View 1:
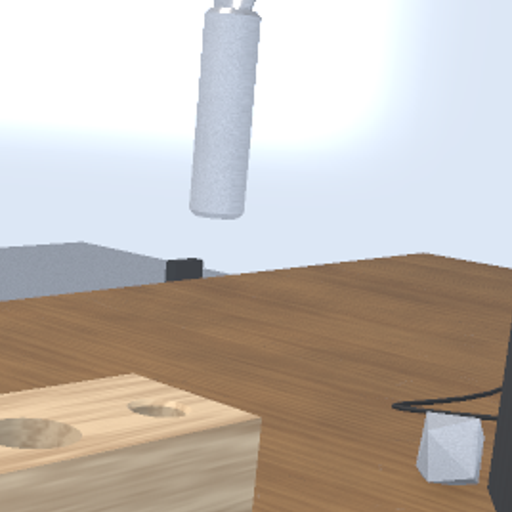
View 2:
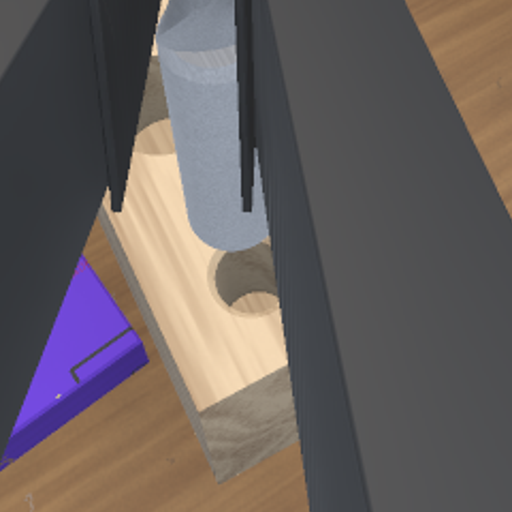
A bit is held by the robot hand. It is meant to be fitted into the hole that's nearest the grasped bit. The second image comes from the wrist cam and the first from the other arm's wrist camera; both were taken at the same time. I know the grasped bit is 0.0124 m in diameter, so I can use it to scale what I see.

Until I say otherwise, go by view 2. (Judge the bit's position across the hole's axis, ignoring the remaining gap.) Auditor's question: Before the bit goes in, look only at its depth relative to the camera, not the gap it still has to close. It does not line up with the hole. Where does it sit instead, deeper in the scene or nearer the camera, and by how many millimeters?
Nearer the camera, 9.6 mm

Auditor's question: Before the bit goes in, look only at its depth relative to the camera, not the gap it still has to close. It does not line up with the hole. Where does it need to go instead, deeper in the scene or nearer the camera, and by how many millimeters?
Deeper in the scene, 9.6 mm

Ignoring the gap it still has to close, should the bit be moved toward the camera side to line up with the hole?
No

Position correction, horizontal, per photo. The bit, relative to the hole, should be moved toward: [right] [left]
Right

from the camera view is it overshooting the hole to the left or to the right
to the left

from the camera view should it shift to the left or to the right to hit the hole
to the right
